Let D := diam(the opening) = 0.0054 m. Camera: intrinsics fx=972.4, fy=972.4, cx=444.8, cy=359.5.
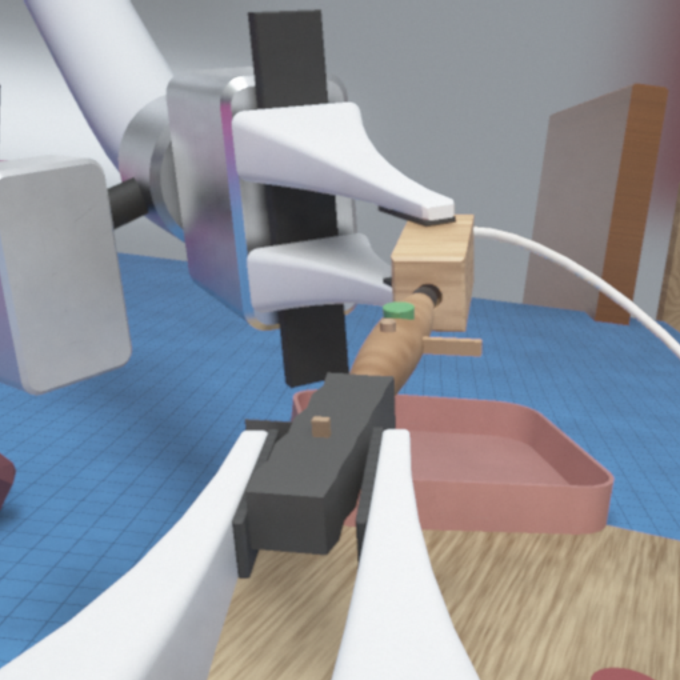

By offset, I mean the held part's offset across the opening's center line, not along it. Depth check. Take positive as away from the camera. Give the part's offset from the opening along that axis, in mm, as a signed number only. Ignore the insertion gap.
-1.7
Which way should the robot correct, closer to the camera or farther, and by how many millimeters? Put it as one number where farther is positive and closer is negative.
+1.7 mm
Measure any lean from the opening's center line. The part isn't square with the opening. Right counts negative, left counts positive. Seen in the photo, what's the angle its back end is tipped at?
5°
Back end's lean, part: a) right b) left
b
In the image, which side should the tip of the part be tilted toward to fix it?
Left
